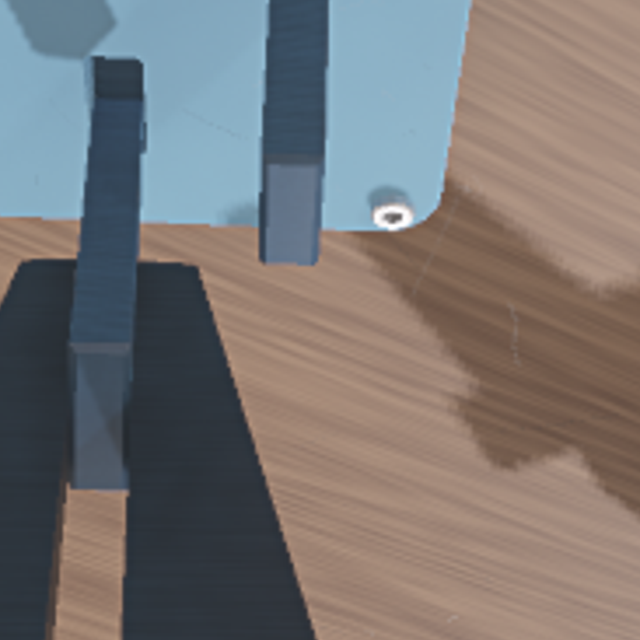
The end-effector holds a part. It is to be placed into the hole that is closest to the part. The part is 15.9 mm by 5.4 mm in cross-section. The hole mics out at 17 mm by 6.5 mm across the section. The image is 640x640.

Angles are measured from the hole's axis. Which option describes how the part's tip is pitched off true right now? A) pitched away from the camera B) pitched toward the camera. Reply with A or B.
A

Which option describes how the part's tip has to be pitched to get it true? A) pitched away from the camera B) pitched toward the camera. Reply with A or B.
B

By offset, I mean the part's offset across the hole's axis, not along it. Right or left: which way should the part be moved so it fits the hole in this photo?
left

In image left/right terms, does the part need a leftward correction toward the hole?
Yes
